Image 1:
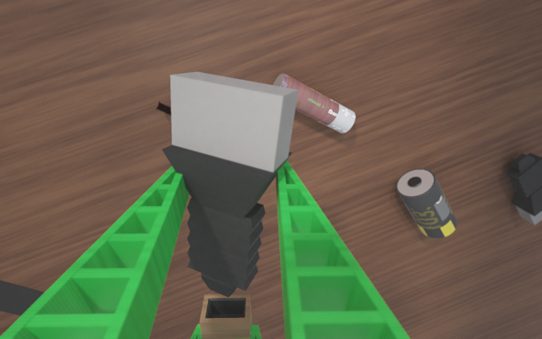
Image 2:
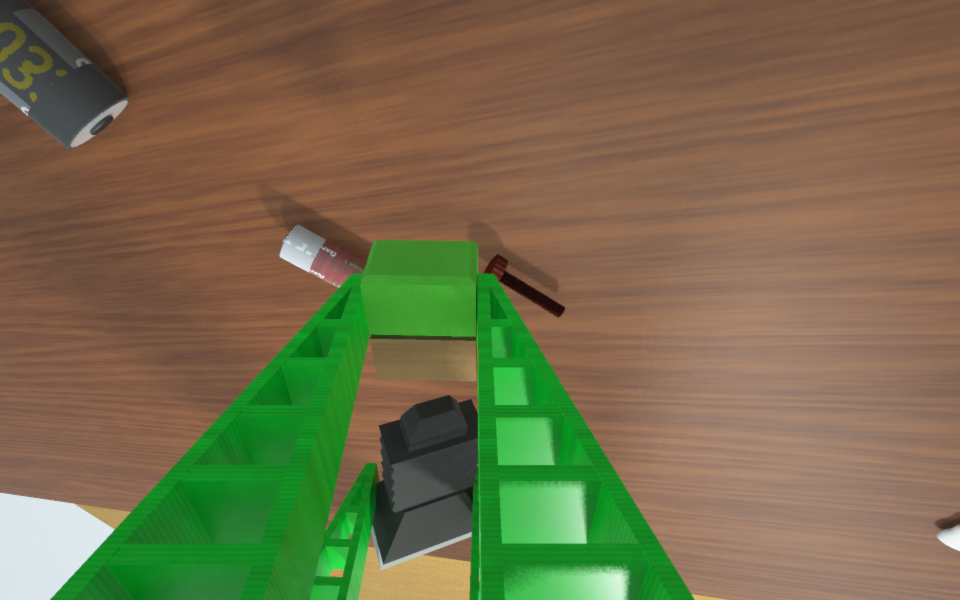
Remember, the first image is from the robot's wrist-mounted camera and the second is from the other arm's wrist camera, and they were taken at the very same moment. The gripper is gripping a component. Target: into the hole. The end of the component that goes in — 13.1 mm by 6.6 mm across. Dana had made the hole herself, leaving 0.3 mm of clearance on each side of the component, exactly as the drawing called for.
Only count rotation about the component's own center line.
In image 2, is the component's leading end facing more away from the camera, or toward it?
Toward

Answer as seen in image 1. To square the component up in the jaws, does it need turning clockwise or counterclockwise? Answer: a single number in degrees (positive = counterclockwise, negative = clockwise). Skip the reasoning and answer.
23
